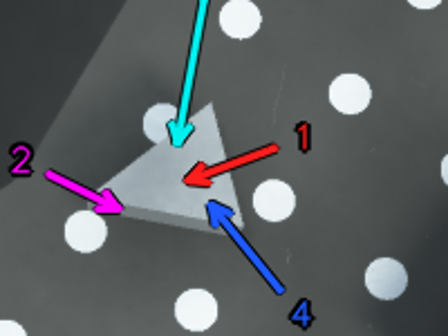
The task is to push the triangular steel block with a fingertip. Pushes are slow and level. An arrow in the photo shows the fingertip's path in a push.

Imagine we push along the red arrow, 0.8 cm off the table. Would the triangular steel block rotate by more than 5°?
No
